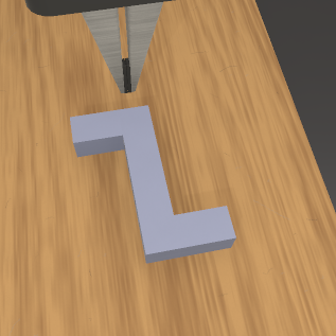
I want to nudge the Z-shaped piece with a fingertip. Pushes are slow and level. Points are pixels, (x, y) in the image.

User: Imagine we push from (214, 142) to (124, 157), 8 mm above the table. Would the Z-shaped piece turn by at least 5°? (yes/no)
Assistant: yes
